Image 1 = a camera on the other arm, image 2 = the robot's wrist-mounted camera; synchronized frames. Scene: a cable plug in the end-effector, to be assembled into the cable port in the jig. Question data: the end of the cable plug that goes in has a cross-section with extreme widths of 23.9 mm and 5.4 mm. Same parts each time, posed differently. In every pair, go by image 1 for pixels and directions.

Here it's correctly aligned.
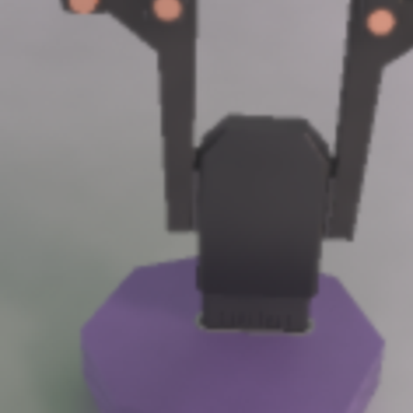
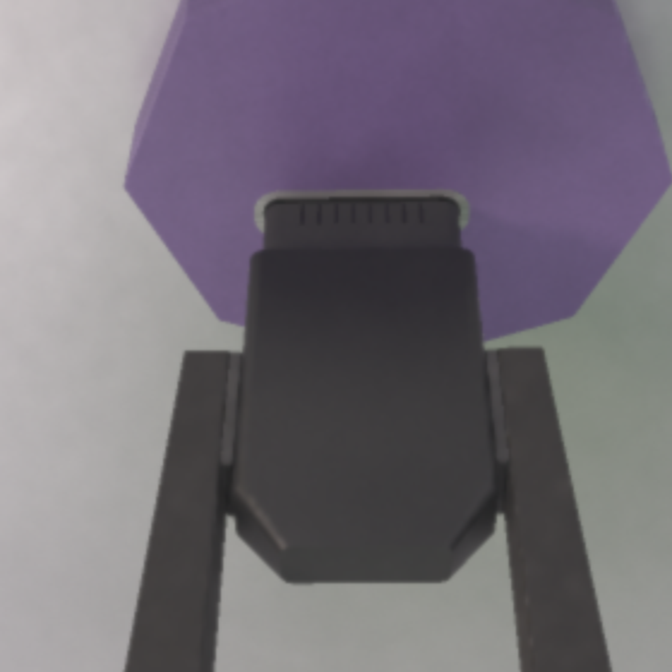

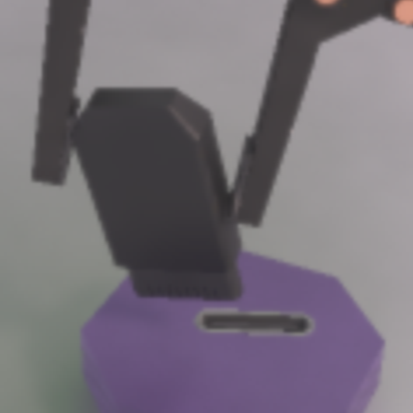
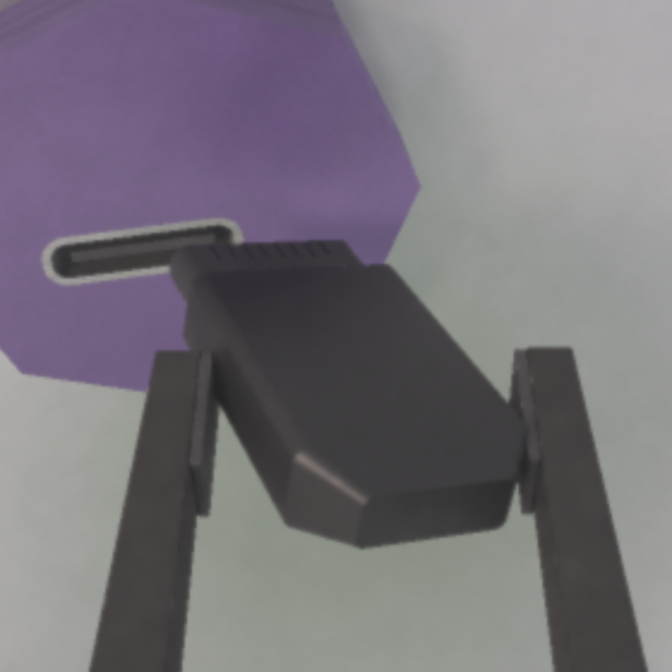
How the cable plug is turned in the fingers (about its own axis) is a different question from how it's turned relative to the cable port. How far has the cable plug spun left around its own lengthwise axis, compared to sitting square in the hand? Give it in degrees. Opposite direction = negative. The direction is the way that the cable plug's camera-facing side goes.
11.8

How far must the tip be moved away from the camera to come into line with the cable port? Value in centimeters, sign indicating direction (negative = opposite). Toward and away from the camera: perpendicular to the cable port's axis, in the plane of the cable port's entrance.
0.6
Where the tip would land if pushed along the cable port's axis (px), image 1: (188, 335)
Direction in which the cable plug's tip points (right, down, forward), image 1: [0.11, 0.70, 0.71]

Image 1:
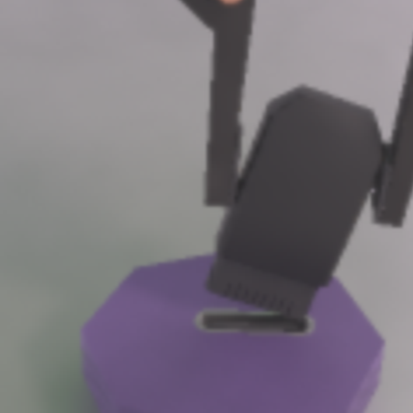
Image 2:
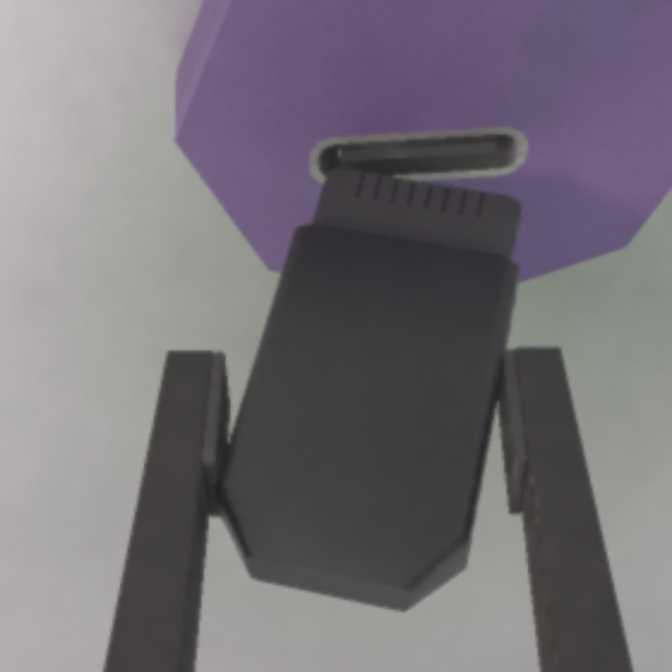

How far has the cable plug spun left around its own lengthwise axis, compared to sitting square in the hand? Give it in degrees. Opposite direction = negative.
-0.5

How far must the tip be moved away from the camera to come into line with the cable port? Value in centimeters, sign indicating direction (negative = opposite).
-0.2
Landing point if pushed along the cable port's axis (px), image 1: (254, 316)
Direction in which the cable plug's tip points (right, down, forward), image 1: [-0.38, 0.81, 0.45]

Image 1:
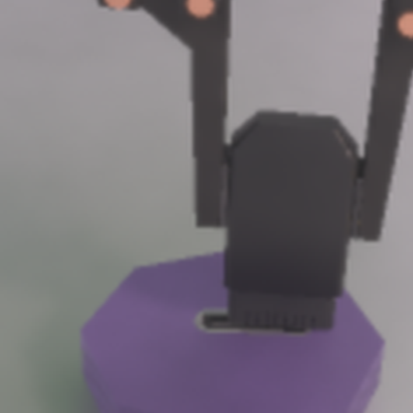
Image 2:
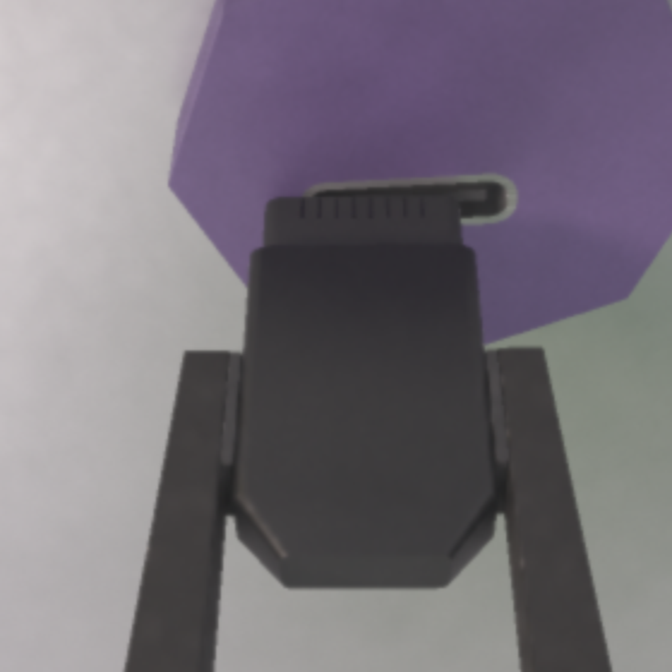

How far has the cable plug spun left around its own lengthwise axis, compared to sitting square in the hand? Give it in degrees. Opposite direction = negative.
0.0

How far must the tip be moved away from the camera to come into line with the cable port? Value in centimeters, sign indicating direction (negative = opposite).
-0.1
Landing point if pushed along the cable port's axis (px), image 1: (280, 322)
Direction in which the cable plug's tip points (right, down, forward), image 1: [-0.11, 0.81, 0.58]

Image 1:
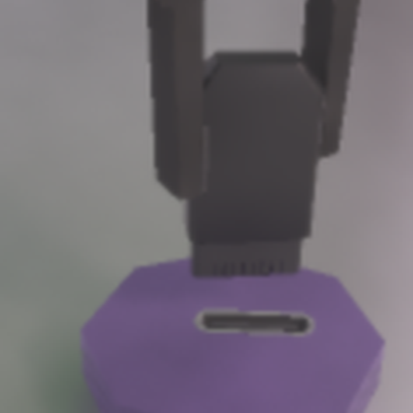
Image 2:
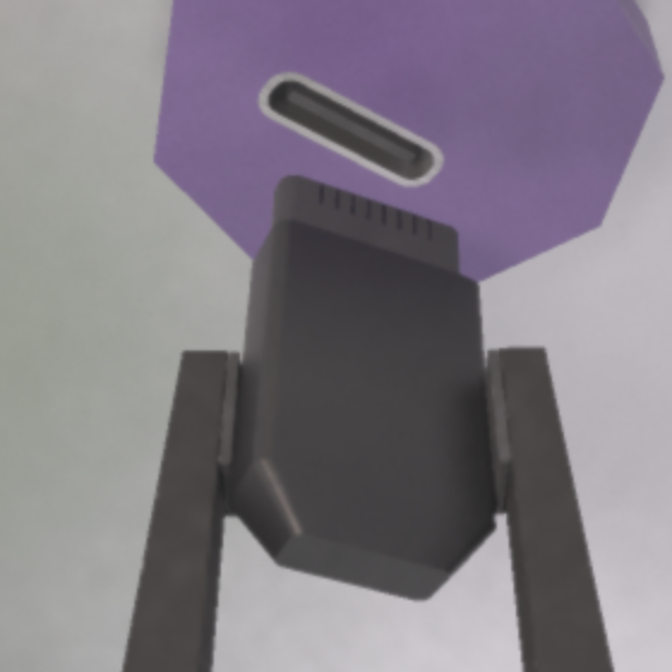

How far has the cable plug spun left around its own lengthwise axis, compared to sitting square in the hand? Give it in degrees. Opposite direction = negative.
24.5

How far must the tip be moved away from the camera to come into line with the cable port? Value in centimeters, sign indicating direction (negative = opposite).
-0.1
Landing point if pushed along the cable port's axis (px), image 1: (242, 319)
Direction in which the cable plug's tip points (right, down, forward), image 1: [-0.10, 0.80, 0.59]
